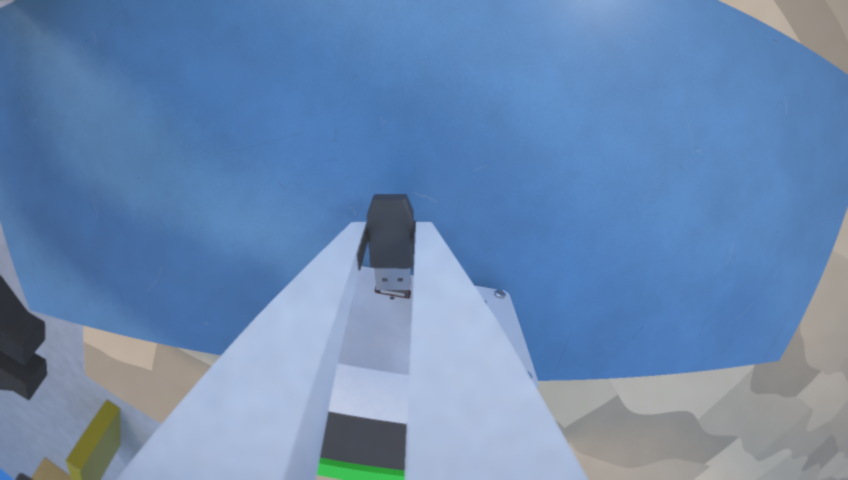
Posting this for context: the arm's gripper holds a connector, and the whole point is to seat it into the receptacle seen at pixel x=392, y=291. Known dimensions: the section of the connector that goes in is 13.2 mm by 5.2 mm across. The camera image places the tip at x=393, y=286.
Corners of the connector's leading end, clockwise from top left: x=377, y=282, x=410, y=283, x=410, y=290, x=375, y=290
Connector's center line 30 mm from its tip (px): x=390, y=215
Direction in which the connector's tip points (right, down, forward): [0.00, 0.89, 0.46]
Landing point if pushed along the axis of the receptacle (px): x=389, y=309
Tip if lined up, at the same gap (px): x=397, y=269
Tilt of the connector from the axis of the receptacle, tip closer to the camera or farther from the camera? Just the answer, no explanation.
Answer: Farther
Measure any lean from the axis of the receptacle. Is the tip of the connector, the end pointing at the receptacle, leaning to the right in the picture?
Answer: Yes
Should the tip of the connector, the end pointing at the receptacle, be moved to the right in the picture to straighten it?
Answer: No
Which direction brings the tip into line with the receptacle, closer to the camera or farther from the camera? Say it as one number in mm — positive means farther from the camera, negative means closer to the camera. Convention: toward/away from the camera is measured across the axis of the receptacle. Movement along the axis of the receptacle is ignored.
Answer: 14
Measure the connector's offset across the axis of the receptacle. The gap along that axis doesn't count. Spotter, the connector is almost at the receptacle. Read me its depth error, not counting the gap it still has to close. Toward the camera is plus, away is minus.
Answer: +14 mm
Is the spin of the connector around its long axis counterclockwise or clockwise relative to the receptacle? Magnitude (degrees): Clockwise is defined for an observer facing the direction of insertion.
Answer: 0°
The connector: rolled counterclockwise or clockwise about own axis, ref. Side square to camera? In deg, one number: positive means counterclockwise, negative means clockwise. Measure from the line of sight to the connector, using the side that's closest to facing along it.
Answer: -5
